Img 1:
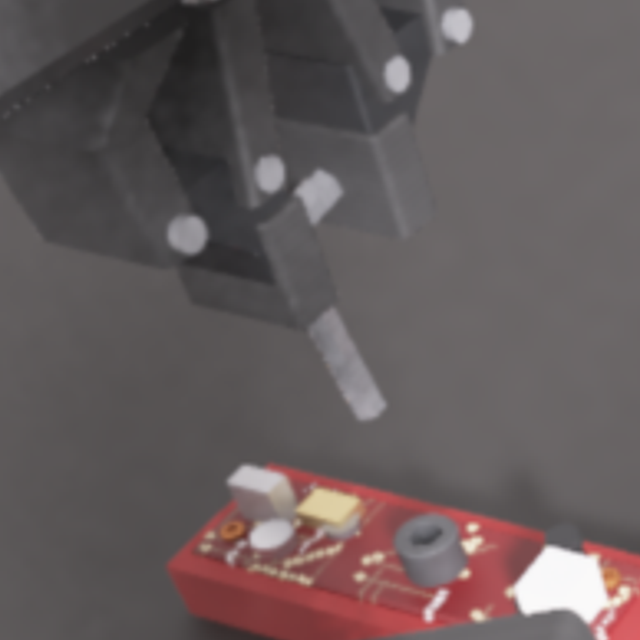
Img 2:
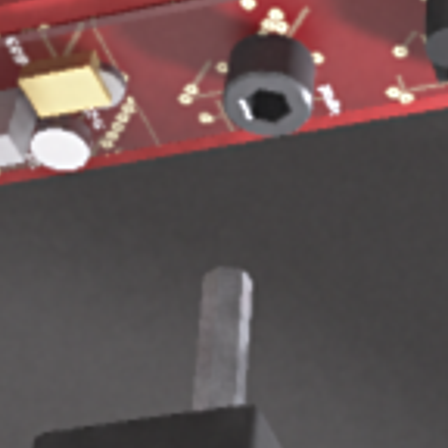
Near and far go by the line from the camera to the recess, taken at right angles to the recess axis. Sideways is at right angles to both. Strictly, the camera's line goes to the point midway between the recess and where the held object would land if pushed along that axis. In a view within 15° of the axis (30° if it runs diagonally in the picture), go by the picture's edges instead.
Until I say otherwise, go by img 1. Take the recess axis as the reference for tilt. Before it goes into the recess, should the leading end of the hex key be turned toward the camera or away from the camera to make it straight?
toward

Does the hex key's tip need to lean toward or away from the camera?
It needs to lean toward the camera.

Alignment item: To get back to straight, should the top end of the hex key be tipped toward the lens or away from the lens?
The top end should be tipped 5° away from the lens.

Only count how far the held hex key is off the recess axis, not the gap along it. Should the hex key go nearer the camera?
Yes

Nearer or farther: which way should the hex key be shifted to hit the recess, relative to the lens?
Nearer

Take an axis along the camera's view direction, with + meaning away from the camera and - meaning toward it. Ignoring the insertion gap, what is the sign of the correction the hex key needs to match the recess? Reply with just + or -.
-

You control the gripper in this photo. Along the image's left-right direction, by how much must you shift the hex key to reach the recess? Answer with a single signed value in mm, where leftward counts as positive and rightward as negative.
-1 mm

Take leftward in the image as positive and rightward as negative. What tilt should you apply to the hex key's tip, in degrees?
6°
